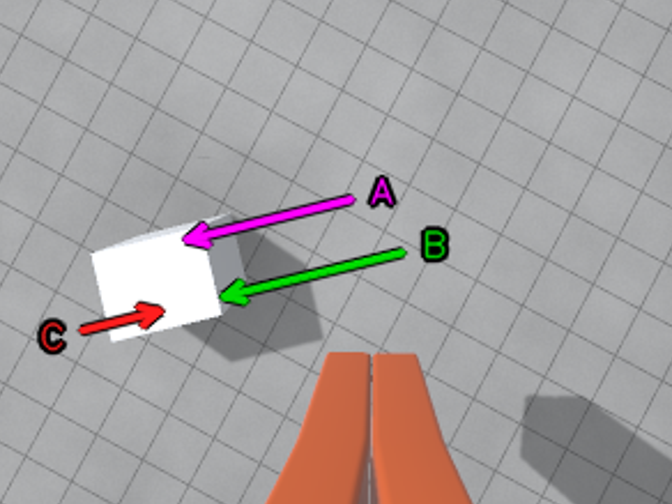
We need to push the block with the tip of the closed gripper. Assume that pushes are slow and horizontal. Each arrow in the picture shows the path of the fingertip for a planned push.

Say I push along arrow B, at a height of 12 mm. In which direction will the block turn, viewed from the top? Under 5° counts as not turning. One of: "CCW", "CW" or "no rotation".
CW

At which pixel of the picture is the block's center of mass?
(176, 271)

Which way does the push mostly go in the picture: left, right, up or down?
left

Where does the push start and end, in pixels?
From (401, 252) to (224, 296)
